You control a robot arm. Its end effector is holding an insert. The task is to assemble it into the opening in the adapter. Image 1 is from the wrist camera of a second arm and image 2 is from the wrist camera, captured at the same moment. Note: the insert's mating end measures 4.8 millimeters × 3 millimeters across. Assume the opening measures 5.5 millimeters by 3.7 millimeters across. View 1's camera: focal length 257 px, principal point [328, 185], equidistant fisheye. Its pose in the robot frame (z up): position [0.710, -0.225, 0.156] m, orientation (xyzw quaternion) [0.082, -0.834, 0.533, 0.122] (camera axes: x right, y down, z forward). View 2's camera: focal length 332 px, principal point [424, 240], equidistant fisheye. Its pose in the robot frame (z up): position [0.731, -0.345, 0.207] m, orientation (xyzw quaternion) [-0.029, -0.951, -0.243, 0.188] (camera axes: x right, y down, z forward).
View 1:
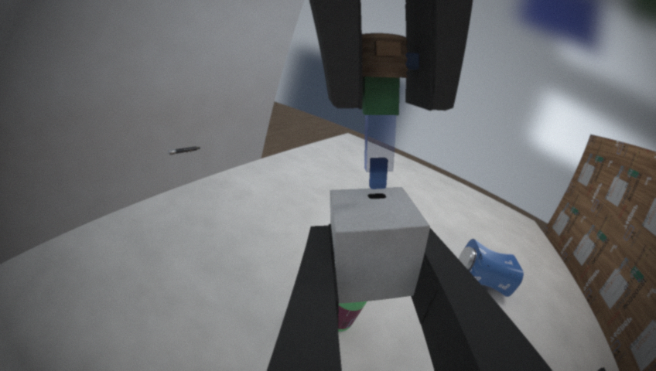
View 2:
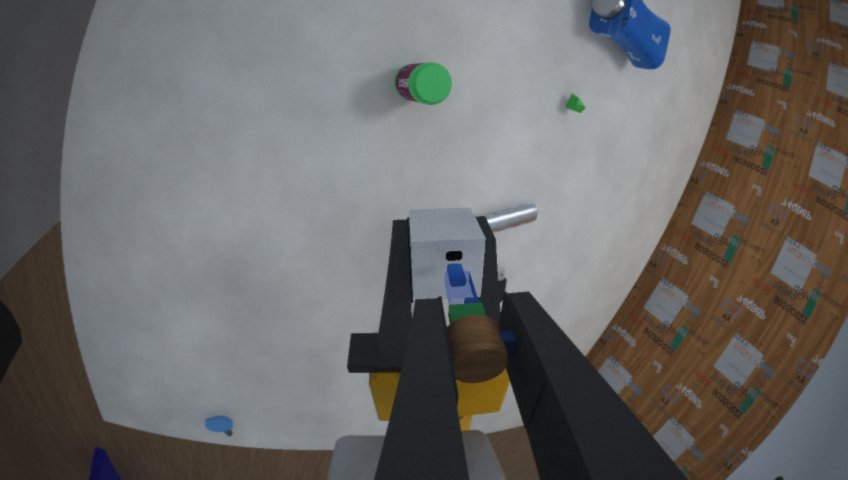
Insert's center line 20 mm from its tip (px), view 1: [380, 115]
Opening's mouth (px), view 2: [454, 255]
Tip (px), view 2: [454, 267]
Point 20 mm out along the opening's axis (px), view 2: [464, 293]
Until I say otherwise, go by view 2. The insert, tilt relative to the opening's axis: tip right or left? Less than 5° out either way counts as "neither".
neither
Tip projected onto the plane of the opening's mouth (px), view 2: [452, 261]
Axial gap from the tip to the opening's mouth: 3.8 mm
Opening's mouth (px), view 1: [376, 196]
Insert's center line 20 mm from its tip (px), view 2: [464, 308]
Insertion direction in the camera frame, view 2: [-0.06, -0.46, 0.88]
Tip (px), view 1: [377, 186]
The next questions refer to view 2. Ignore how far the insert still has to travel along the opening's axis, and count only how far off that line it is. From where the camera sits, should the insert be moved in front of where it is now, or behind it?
in front
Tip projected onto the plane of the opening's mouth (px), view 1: [376, 199]
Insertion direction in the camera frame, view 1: [0.02, 0.91, 0.41]
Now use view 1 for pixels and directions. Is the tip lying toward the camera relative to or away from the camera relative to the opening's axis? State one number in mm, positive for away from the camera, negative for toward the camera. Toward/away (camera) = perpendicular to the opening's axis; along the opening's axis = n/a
-1.9
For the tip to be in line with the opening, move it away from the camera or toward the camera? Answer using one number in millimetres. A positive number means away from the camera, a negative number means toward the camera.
1.9
